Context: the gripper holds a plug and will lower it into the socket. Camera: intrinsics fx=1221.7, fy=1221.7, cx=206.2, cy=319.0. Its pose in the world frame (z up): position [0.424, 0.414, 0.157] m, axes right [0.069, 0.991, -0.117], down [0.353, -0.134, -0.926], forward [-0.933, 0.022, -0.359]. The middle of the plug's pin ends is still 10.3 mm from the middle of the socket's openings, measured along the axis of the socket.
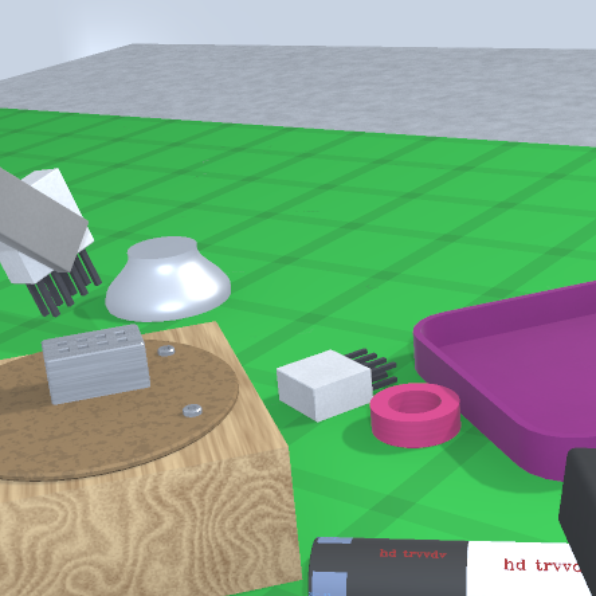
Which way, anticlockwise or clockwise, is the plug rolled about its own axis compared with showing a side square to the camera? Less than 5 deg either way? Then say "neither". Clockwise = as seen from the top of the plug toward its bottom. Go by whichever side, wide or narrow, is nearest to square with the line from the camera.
Anticlockwise

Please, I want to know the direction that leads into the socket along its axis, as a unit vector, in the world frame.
[0.00, 0.00, -1.00]

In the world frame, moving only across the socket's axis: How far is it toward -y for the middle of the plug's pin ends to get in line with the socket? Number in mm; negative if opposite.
-3.6

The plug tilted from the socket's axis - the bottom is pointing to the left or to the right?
Right

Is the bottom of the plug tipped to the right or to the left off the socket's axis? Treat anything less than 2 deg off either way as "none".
Right

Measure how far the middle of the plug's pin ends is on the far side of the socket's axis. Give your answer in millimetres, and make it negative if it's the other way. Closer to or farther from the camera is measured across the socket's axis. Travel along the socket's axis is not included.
6.0

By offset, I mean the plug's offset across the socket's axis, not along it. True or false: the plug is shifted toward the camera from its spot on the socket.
False

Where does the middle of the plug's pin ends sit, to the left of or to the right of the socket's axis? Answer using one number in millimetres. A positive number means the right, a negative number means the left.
-3.1

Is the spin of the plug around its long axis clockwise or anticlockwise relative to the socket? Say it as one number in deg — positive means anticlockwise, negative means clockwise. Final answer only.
33

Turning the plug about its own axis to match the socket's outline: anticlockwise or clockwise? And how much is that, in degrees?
Clockwise, 33 deg
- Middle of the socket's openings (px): (91, 341)
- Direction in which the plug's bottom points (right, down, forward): [0.40, 0.84, 0.37]
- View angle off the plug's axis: 72 deg
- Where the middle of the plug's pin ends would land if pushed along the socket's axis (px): (78, 335)
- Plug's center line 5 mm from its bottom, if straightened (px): (69, 281)
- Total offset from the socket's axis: 6.8 mm
